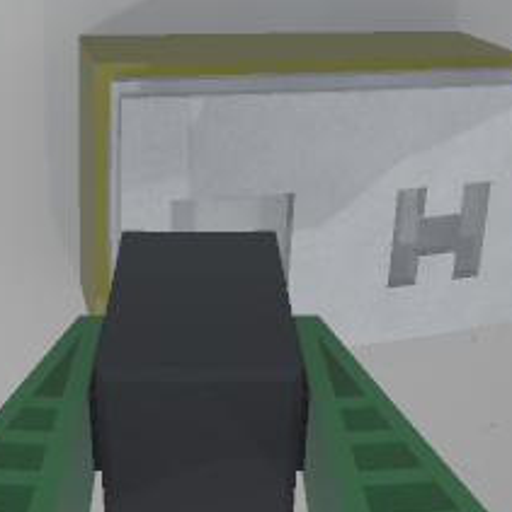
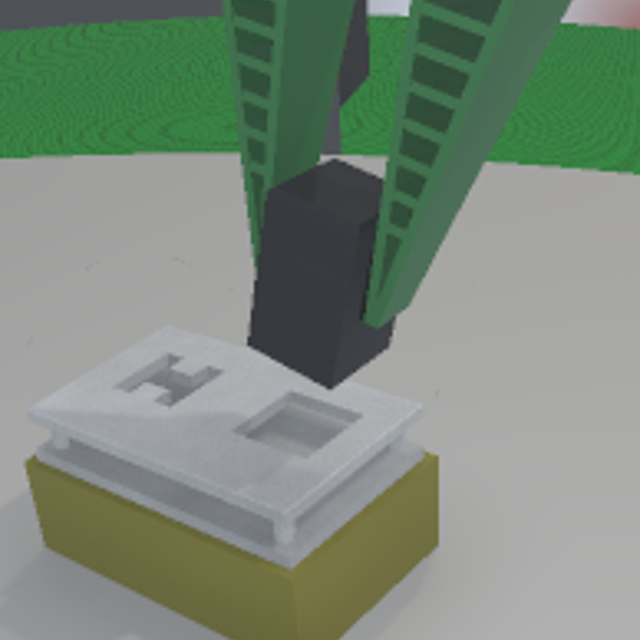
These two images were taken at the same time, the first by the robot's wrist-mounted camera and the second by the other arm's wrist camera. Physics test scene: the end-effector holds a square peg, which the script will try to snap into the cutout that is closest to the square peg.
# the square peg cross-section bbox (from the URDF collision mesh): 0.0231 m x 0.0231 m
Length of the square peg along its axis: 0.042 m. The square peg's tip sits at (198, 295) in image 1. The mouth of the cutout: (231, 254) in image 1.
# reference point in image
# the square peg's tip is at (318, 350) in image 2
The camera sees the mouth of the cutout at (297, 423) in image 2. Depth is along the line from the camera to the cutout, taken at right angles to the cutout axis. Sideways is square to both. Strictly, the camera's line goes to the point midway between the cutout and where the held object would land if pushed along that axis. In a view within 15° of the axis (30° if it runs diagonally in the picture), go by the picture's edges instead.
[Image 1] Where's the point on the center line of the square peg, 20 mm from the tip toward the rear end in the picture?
(198, 360)

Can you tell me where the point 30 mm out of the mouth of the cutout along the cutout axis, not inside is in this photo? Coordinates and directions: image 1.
(281, 329)

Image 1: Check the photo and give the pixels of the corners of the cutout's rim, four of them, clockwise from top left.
(171, 200), (294, 192), (286, 303), (169, 314)

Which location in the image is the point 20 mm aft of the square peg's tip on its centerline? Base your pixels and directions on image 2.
(330, 276)

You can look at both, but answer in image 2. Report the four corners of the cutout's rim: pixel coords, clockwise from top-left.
(230, 431), (290, 390), (364, 415), (305, 459)

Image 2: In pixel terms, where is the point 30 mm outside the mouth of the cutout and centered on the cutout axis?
(289, 314)

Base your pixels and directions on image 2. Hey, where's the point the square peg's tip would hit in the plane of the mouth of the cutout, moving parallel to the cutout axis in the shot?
(324, 448)

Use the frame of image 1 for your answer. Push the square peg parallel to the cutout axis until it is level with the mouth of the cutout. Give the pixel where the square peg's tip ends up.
(165, 230)

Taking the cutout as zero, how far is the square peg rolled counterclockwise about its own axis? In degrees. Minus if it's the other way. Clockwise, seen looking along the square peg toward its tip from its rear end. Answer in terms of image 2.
2

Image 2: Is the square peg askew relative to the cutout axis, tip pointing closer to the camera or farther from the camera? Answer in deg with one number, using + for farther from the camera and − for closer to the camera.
8

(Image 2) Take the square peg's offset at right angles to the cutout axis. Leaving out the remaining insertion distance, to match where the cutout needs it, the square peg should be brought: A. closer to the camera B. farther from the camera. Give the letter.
B

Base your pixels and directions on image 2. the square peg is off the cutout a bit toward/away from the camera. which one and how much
toward, 12.8 mm

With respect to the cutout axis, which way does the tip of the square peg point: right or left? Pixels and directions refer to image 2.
left

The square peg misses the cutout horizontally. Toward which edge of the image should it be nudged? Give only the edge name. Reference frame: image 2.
left

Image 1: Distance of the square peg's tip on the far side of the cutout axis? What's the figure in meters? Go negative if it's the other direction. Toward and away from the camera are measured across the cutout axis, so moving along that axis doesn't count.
-0.0114

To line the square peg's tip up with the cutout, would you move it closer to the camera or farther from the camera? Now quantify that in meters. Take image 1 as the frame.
0.0114 m farther
